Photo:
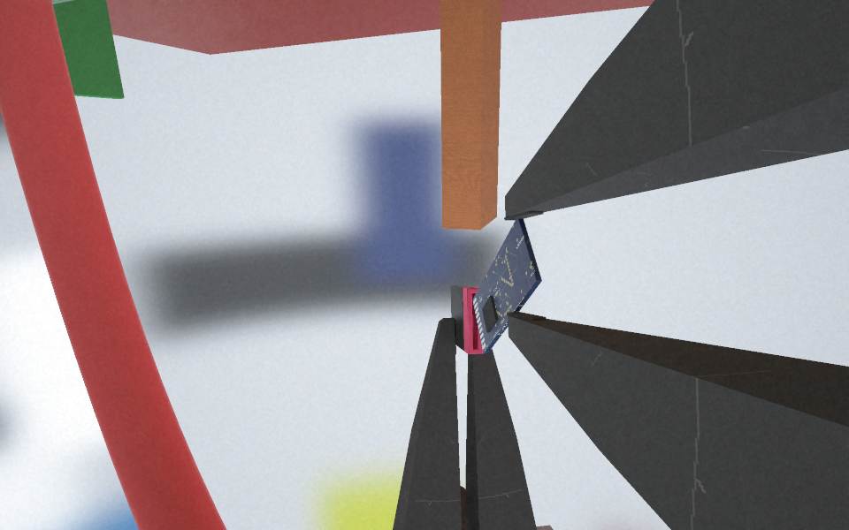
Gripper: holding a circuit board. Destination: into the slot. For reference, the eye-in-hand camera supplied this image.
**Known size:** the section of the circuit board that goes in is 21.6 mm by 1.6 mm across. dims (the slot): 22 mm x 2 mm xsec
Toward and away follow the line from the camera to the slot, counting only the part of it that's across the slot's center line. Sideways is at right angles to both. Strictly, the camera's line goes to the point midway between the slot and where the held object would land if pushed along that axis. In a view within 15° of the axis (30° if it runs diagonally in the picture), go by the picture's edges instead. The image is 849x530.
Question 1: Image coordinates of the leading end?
(479, 326)

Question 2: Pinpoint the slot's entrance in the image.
(475, 321)

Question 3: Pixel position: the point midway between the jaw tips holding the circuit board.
(511, 266)

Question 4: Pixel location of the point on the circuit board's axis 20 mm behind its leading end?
(496, 299)

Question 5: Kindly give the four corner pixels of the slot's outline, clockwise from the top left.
(472, 293), (477, 293), (478, 348), (473, 349)

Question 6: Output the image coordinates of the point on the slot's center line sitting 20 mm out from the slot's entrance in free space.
(490, 327)

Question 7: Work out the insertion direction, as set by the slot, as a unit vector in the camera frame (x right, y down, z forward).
[-0.15, 0.01, 0.99]

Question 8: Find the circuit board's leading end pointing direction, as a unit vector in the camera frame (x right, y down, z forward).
[-0.17, 0.55, 0.82]

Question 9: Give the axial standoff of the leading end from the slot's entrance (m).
0.014

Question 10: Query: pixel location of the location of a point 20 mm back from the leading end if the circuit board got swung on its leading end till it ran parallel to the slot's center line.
(496, 333)

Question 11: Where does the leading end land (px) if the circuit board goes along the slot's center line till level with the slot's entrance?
(470, 321)

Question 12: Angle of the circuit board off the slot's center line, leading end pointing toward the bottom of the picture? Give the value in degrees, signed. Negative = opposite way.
31

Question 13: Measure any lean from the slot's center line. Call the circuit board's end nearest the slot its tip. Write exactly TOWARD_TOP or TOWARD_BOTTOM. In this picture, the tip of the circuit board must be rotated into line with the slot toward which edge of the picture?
TOWARD_TOP

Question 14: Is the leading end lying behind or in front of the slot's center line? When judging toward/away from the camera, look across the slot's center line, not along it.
in front

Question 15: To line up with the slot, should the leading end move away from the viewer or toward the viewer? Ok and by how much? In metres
0.002 m away

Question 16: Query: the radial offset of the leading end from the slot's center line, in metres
0.002
